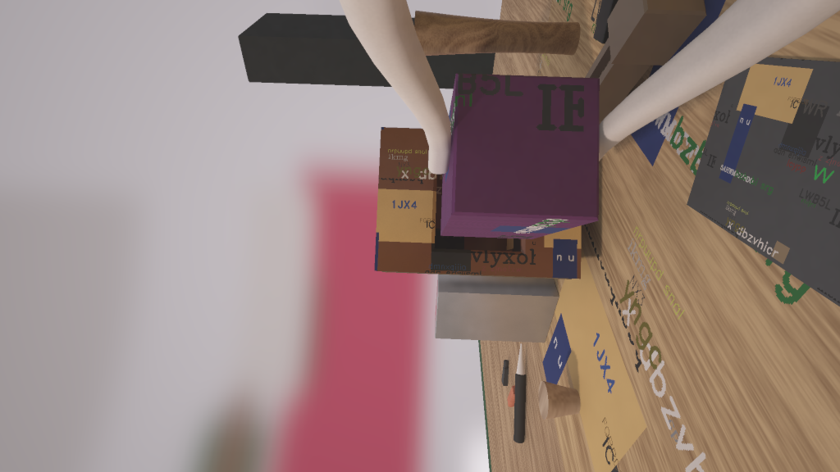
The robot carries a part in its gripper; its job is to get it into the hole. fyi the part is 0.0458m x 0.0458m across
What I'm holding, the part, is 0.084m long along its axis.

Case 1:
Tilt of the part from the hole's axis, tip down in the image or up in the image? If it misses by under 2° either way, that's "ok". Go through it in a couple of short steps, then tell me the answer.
Tip at [487, 192]
50 mm back along its center line: [506, 170]
If it were straight, that would be at [505, 169]
The difference has a component of 0.1 px down in the image
At about 2.51 px/mm, that's 0.1 / 2.51 = 0.0 mm
Its rear end leans asin(0.0 / 50) = 0° that way
So: ok

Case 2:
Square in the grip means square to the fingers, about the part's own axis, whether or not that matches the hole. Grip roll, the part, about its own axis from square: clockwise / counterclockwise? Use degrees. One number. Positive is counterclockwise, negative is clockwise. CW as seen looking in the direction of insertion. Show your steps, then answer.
Across its tip, its midline runs from [443, 191] to [530, 194]
Square in the fingers, that would run from [443, 192] to [530, 192]
So it's rolled about 2° clockwise
So: -2

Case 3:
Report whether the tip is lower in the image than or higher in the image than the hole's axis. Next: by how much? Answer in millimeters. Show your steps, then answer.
Tip at [487, 192], hole at [479, 206]
Gap along the axis ≈ 28.6 mm
Pushed straight in, it lands at [479, 201]
Its miss has a component of 5.3 px up in the image
Scale that way ≈ 1.73 px/mm
Offset = 5.3 / 1.73 = 3.1 mm
So: higher, 3.1 mm

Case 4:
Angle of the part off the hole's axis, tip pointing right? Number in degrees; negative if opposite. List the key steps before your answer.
Tip at [487, 192]
50 mm back along its center line: [506, 170]
If it were straight, that would be at [505, 169]
The difference has a component of 0.3 px right
At about 2.55 px/mm, that's 0.3 / 2.55 = 0.1 mm
Its rear end leans asin(0.1 / 50) = 0° that way
So: 0

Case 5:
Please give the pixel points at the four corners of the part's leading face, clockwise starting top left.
[445, 148], [531, 151], [529, 237], [442, 234]

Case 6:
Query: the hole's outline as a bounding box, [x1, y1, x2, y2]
[434, 162, 523, 251]

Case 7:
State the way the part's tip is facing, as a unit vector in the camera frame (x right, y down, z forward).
[0.01, 0.08, 1.00]

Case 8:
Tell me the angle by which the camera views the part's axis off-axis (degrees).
13°

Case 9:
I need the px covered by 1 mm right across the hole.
1.7
